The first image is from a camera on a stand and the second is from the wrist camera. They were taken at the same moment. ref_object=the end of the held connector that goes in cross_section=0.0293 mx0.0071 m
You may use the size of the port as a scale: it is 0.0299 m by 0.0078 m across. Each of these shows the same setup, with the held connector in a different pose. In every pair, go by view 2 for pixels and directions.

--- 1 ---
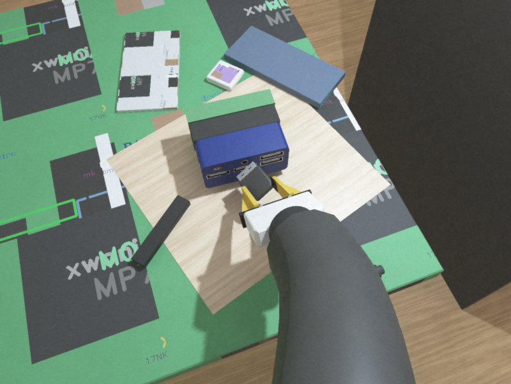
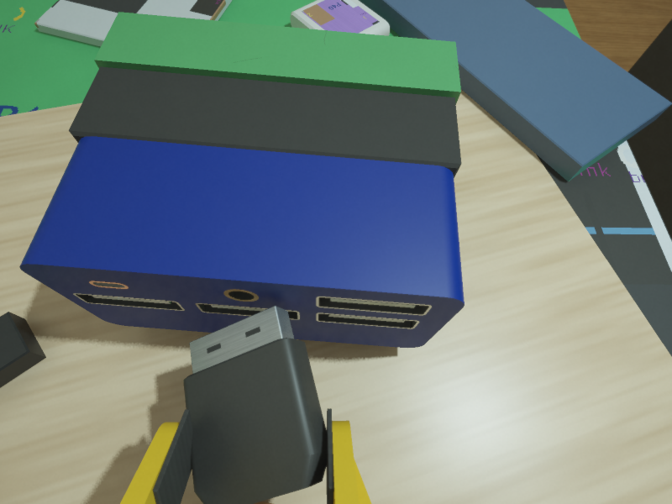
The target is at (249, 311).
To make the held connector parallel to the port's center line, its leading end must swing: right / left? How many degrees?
Right, 19°

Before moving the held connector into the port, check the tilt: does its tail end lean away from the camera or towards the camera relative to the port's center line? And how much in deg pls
Towards, 5°

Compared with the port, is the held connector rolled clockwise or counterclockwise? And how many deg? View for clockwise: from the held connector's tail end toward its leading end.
Counterclockwise, 26°
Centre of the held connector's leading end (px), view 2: (238, 326)

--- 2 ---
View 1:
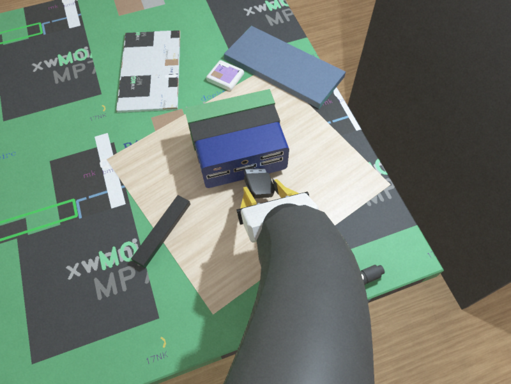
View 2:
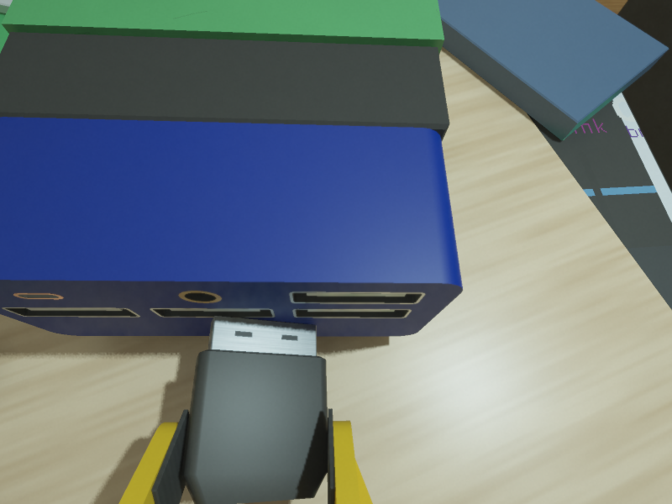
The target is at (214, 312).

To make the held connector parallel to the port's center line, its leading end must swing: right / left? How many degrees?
Right, 1°

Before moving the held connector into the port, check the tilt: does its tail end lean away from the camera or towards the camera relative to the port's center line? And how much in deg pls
Towards, 5°

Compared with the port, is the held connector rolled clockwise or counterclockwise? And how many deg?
Clockwise, 20°
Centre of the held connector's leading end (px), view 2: (264, 323)

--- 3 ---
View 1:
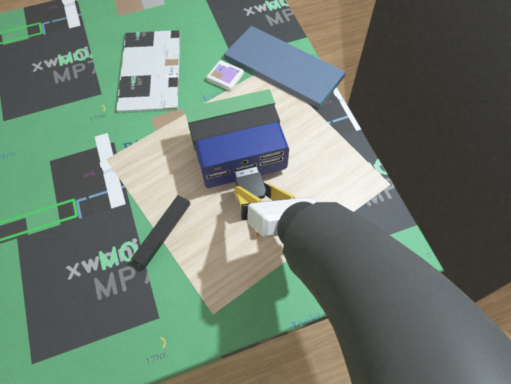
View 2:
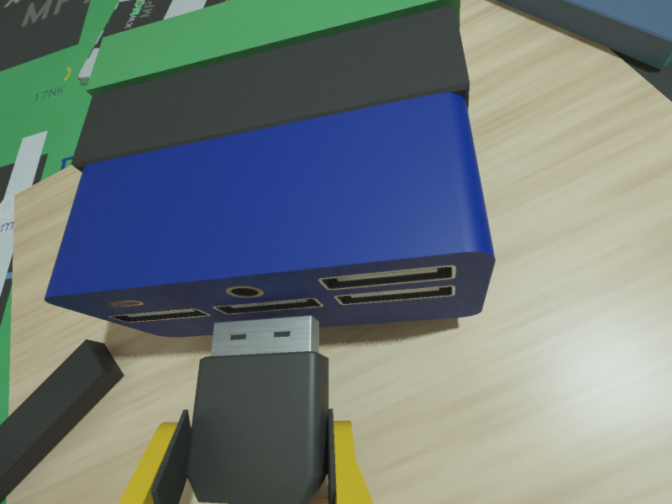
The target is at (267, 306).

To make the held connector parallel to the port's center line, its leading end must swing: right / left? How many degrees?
0°

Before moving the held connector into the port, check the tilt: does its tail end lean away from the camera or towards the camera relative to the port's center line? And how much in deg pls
0°

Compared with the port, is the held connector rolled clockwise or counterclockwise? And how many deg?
0°
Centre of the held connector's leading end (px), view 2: (266, 321)
